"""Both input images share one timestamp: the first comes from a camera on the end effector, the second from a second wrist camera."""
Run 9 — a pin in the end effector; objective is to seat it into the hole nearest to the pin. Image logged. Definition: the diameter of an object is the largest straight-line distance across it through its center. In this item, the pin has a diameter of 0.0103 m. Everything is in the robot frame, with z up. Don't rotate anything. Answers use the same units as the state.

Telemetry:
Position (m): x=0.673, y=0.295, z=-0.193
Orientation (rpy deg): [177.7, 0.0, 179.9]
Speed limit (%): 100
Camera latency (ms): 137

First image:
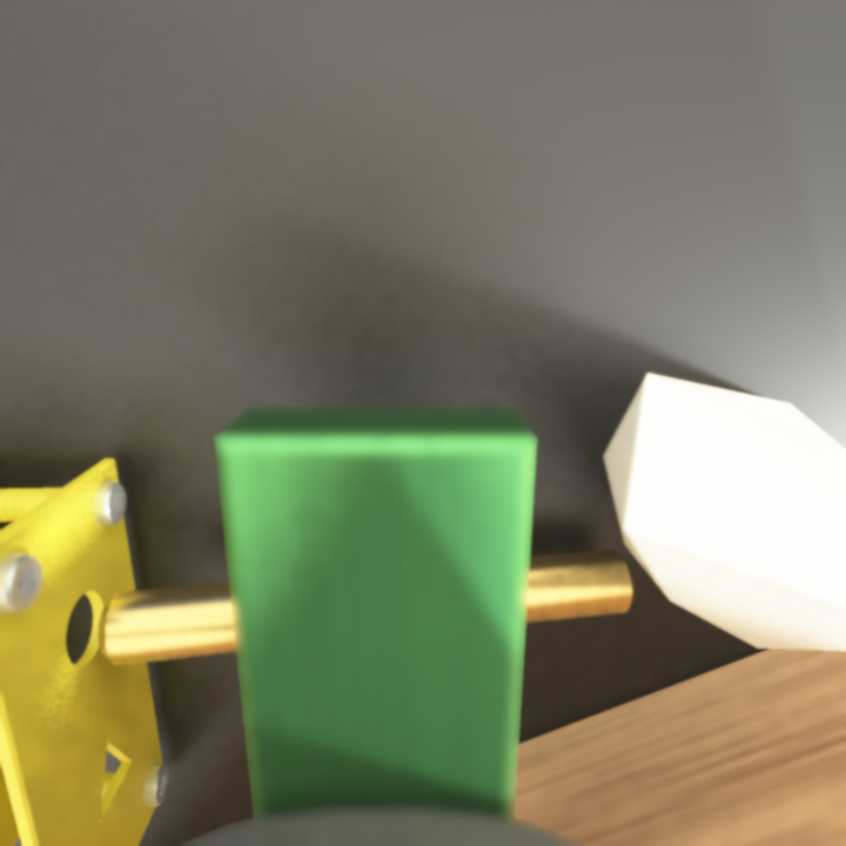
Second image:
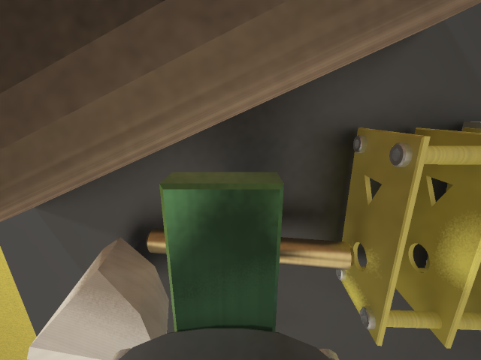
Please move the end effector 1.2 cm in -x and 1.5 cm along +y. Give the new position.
x=0.661, y=0.310, z=-0.193
